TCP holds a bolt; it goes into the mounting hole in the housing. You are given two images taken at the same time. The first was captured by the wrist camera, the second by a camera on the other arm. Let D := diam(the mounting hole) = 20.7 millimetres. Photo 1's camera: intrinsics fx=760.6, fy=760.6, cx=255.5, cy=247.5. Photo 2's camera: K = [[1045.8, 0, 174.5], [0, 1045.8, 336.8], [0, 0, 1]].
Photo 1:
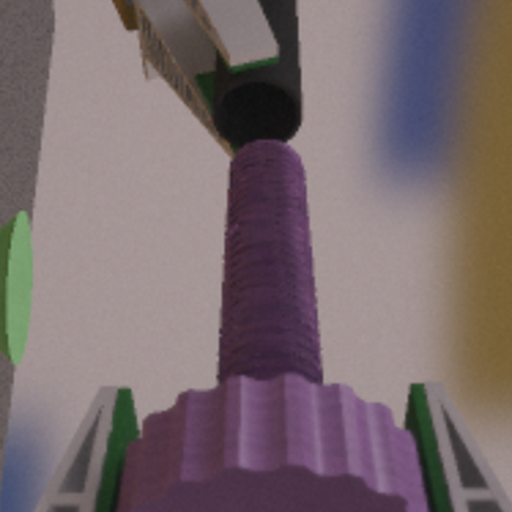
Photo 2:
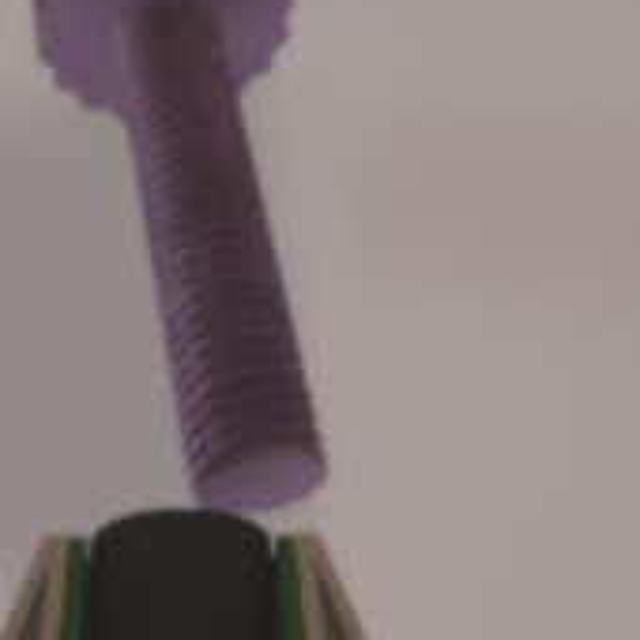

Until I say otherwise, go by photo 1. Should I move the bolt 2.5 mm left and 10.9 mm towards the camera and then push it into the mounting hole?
No. Tilt the bolt's tail end 8.1° away from the camera, pivoting on its tip. Then make that move, and guide it straight in.
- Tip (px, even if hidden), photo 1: (266,170)
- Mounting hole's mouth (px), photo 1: (257,116)
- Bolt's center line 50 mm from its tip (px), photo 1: (268,300)
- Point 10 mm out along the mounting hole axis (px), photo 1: (256,140)
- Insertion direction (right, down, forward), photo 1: [0.01, -0.73, 0.69]
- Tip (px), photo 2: (260,487)
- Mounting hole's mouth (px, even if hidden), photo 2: (181,541)
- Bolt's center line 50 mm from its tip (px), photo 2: (202,206)
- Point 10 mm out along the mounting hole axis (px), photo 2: (180,471)
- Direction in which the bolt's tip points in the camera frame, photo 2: [0.15, 0.84, -0.53]
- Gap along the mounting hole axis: 8.5 mm
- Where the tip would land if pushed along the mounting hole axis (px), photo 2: (263,546)
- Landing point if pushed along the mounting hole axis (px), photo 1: (266,149)
